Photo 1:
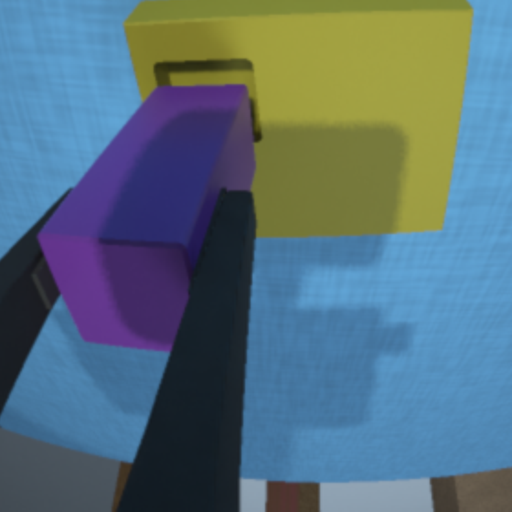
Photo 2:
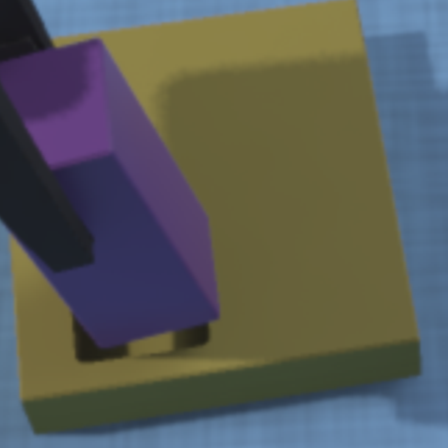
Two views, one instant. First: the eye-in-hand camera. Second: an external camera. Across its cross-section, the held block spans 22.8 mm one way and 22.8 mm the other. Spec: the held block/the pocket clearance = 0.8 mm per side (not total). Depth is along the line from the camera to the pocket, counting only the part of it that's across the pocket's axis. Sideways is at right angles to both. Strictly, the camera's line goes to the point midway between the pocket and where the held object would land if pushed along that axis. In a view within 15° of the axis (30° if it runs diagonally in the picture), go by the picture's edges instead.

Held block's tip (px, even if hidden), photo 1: (205,128)
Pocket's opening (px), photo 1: (208,104)
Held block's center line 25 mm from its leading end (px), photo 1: (179,183)
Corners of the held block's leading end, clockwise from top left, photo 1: (156,88), (245,85), (254,167), (170,167)
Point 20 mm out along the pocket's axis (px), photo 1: (191,156)
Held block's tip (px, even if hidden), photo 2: (154,281)
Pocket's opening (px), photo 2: (137,296)
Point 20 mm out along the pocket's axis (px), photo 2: (122,240)
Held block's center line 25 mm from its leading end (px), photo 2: (108,213)
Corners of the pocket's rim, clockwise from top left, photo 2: (66,250), (197,231), (211,344), (75,365)
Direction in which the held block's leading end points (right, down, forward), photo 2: [0.17, 0.47, 0.86]
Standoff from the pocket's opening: 5.1 mm
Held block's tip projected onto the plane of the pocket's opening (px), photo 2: (158,295)
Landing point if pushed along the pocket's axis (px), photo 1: (209,116)
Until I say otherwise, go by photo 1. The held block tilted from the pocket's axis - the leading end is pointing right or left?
Right
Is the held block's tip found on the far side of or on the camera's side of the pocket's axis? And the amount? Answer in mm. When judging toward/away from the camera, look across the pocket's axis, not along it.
3.6 mm to the far side
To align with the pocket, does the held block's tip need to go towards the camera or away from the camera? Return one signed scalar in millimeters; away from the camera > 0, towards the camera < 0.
-3.6
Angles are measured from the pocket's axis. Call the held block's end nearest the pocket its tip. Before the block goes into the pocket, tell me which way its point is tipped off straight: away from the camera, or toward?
Away
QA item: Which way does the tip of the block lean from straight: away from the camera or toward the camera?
The tip leans 9.9° away from the camera.
